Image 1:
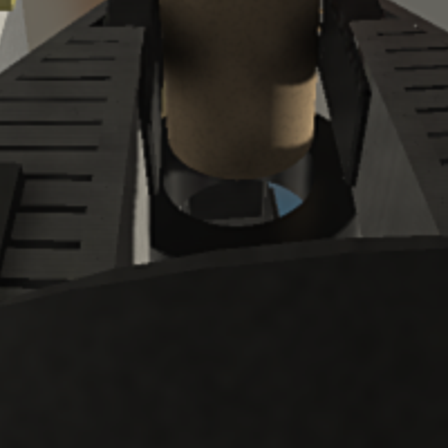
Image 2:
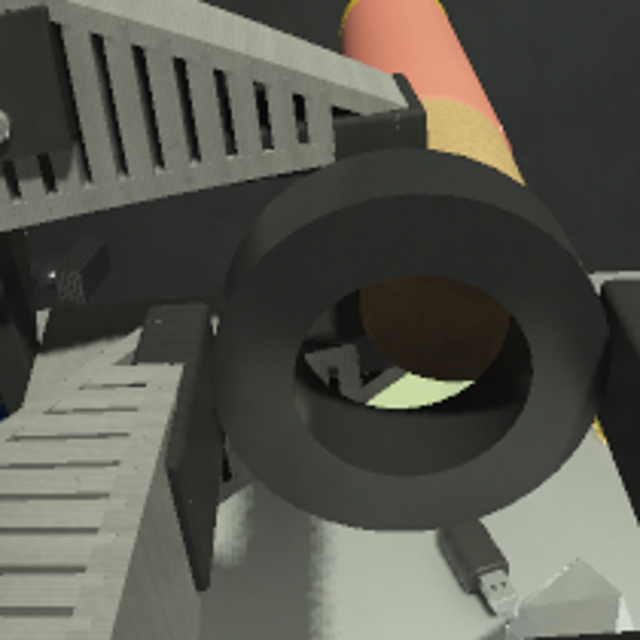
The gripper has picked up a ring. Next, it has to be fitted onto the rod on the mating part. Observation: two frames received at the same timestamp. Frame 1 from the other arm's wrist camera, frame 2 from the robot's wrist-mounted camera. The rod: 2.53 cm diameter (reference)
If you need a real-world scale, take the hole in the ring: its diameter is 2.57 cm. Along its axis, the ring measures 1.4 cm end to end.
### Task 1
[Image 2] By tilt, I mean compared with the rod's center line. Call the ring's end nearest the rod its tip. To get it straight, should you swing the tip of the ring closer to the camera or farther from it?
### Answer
closer
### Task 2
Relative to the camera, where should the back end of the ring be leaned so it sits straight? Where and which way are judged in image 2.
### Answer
Away from the camera
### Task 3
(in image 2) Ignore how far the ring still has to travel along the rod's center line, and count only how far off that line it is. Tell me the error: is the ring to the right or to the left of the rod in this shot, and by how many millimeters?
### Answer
To the left, 7.5 millimeters
